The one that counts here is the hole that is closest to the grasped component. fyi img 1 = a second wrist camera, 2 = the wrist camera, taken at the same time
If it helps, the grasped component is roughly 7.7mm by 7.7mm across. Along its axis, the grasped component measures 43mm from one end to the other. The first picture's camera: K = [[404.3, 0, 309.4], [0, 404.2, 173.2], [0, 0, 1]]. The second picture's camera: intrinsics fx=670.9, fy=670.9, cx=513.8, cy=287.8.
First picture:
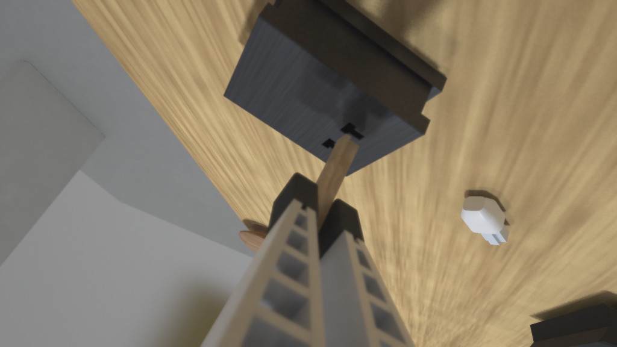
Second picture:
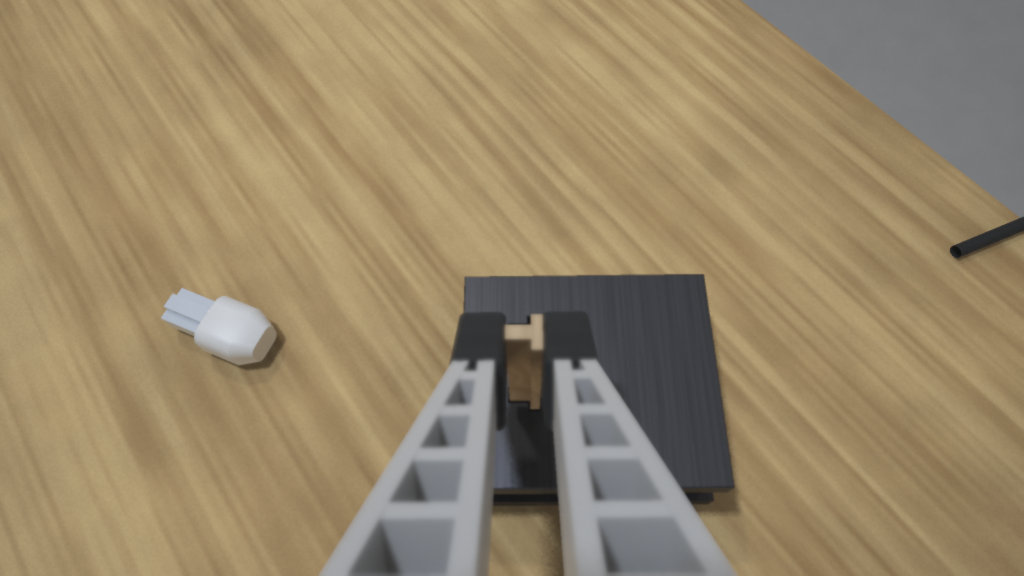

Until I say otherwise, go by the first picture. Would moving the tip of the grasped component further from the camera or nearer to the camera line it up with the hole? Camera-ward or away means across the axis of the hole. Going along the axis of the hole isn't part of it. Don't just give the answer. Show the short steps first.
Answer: The first picture: tip at [349, 142], hole at [353, 132]
The second picture: tip at [524, 394], hole at [524, 394]
Let g be the gap along the axis, d the offset away from the first picture's camera, and s the offset to the right in the first picture
s ≈ 0.5 mm
In the first picture it looks 3.9 mm out along the axis: 0.85 g + 0.53 d = 3.9
In the second picture it looks 0.0 mm out along the axis: 0.29 g + 0.92 d - 0.26 s = 0.0
Solving: g = 5.6 mm, d = -1.6 mm
Answer: Further
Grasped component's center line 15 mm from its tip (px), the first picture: [334, 172]
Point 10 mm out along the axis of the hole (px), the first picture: [343, 152]
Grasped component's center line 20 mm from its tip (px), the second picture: [524, 369]
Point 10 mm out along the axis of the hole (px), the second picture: [524, 383]
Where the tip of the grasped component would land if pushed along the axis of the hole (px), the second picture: [524, 400]
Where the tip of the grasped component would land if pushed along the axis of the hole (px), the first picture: [355, 131]
